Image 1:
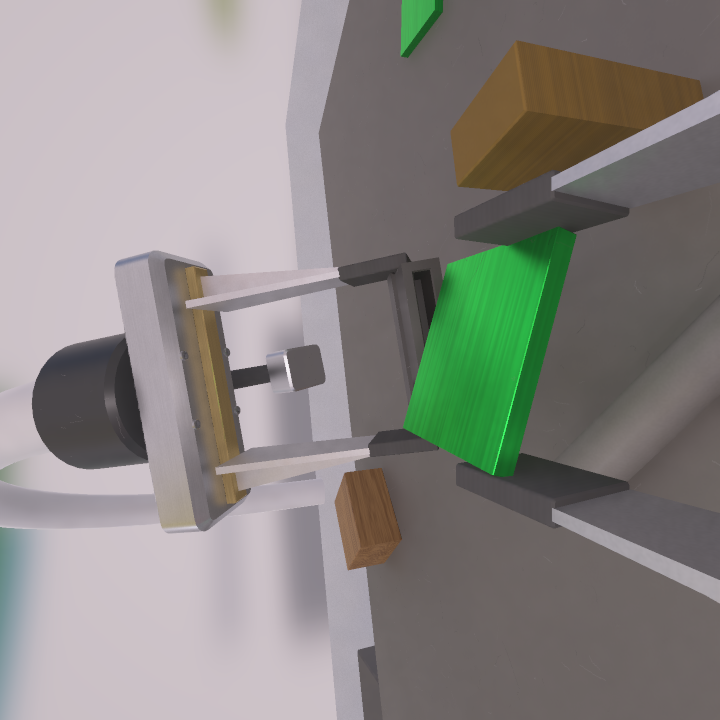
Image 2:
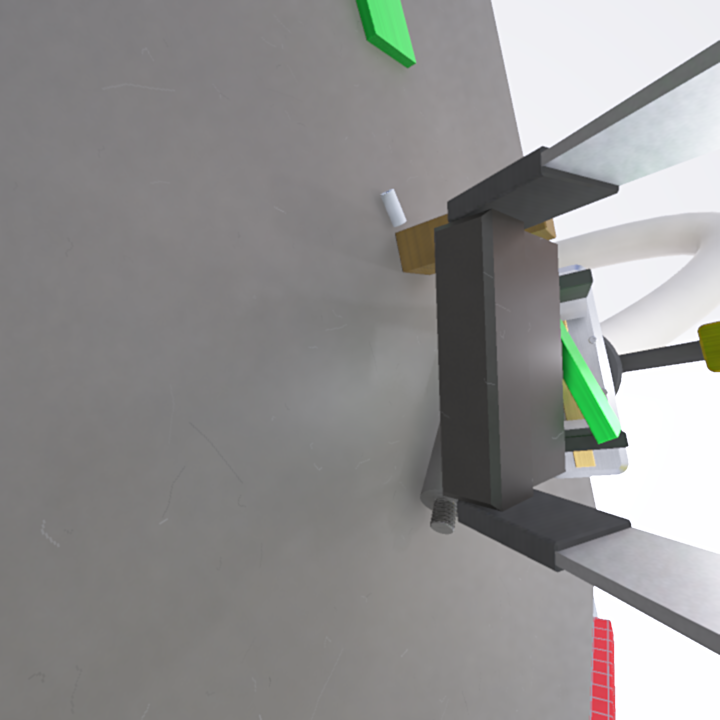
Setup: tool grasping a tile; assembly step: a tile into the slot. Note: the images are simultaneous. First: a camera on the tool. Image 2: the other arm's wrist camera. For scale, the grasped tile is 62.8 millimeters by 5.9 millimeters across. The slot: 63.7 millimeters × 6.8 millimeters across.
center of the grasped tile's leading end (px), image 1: (431, 347)
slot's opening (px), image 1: (435, 350)
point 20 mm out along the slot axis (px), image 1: (447, 350)
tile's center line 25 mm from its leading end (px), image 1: (468, 349)
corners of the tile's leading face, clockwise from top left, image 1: (447, 264), (460, 269), (416, 431), (402, 427)
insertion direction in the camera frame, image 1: [-0.03, -0.02, 1.00]
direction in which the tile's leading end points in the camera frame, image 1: [-0.30, -0.05, 0.95]
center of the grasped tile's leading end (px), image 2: (559, 352)
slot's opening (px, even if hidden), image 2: (538, 358)
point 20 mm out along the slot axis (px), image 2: (563, 357)
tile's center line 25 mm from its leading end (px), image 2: (568, 358)
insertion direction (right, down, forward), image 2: [-0.75, 0.02, -0.66]
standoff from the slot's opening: 9.4 mm
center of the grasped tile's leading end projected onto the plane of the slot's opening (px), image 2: (546, 353)
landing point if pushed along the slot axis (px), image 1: (427, 347)
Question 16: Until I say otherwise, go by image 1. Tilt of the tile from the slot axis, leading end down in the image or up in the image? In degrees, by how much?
2° up
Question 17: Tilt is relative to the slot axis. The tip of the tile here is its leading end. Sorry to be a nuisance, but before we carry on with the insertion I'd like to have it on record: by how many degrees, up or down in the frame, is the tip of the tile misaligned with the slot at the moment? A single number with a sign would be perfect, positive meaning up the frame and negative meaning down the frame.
+2°
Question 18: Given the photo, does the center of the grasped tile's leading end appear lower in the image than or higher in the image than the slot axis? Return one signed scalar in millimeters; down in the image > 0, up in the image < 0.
-1.1
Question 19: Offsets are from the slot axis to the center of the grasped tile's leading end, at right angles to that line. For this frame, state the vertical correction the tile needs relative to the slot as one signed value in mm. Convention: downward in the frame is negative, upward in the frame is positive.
-1.1 mm
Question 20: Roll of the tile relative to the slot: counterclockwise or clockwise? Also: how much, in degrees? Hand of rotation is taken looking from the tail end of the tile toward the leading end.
26° clockwise
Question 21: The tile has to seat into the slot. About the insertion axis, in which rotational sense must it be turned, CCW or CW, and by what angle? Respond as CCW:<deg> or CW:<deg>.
CCW:26
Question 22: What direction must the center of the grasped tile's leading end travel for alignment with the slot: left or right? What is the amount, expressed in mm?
3.2 mm right
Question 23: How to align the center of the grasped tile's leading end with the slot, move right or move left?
right
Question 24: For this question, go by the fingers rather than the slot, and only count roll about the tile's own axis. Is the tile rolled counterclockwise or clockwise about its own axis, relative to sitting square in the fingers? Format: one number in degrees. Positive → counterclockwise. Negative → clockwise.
-16
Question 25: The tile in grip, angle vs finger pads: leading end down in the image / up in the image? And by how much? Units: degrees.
2° up
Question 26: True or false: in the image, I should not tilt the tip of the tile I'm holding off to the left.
True
